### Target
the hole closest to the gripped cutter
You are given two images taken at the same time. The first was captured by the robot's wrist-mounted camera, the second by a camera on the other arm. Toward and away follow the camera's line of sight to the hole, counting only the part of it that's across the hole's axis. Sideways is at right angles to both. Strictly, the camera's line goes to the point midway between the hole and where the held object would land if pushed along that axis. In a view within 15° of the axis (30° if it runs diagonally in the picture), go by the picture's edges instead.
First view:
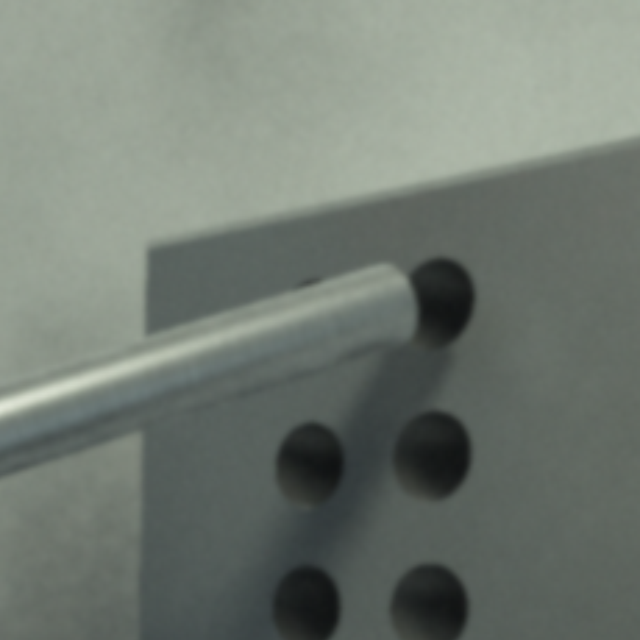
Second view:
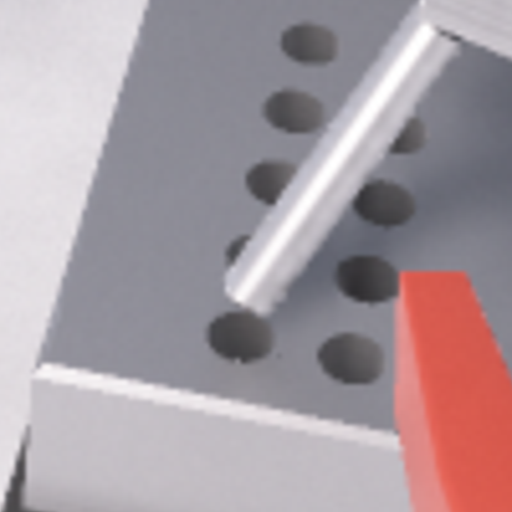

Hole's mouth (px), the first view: [434, 304]
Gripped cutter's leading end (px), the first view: [398, 302]
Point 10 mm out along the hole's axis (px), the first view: [354, 281]
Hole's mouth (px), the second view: [240, 336]
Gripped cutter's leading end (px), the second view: [245, 298]
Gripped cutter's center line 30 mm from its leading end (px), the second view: [415, 56]
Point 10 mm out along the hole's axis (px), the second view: [251, 266]
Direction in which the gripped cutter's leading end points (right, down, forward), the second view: [-0.51, 0.76, 0.39]
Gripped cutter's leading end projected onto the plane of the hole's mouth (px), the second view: [241, 331]
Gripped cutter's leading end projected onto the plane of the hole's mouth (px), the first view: [435, 312]
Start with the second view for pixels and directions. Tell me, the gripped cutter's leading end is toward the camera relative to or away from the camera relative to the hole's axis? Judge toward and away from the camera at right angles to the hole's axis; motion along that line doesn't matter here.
Away
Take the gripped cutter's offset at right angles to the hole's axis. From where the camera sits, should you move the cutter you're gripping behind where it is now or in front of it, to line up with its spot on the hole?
In front
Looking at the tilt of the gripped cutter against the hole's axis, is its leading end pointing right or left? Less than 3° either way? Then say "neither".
Left
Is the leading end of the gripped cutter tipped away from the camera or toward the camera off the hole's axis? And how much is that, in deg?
Toward, 21°
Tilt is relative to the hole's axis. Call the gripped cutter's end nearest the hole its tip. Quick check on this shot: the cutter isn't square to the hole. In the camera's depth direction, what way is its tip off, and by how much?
Toward the camera, 21°
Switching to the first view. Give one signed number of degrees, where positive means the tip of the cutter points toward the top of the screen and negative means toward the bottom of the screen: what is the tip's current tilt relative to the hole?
27
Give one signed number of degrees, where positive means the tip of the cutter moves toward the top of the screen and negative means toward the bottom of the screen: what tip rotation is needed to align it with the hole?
-27
